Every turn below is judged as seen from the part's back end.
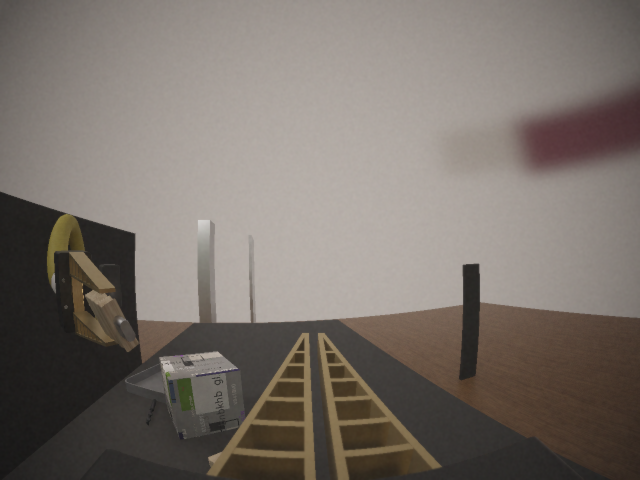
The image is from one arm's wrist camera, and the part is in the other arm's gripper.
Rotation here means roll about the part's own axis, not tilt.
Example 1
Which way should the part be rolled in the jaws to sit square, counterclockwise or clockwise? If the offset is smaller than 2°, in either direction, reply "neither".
Counterclockwise
